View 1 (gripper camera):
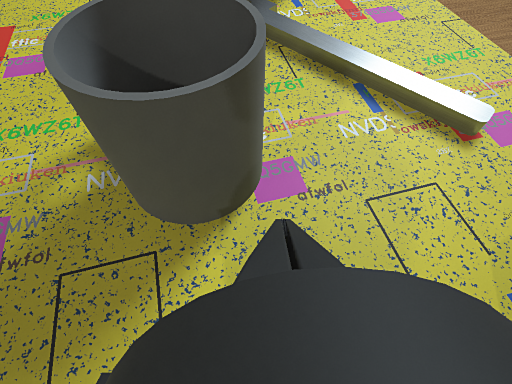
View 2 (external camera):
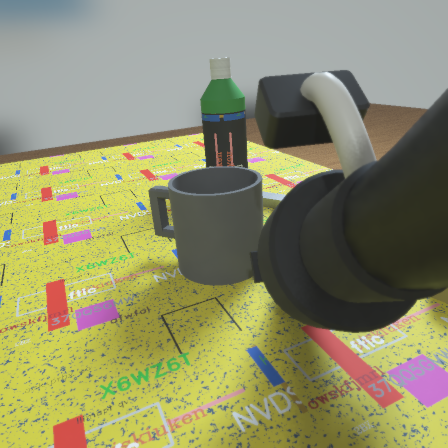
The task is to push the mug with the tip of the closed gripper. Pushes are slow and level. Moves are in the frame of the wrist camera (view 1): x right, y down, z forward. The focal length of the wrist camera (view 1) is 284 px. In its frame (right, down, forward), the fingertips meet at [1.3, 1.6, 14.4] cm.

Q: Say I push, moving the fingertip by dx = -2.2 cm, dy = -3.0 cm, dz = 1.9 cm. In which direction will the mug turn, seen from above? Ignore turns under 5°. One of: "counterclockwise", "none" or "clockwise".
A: counterclockwise
